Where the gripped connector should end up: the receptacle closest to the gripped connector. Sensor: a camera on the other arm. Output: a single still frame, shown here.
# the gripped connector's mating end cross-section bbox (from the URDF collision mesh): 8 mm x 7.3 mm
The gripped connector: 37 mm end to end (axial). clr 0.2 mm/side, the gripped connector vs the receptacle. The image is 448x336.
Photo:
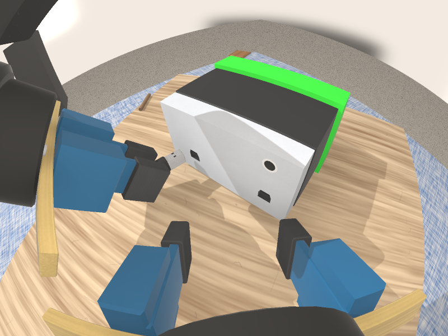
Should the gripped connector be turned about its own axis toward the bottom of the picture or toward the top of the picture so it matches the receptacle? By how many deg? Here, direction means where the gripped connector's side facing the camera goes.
Can't tell exactly from this view: probably between 13° up and 27° down. I'd look again from closer, or from another side.
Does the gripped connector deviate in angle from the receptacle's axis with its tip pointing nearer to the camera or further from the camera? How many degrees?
nearer, 9°
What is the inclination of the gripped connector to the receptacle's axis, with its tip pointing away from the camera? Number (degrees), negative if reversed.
-9
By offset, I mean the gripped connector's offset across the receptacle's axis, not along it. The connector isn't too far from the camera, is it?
Yes, it is.
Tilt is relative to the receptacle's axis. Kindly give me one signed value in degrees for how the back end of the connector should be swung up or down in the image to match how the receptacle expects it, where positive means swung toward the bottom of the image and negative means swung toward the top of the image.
+12°
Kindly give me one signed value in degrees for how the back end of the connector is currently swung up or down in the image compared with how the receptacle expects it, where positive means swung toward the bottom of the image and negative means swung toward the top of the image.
-12°
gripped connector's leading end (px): (182, 154)
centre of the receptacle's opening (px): (194, 155)
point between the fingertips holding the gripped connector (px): (153, 174)
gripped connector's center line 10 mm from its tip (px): (169, 161)
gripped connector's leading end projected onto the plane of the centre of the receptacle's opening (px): (187, 150)
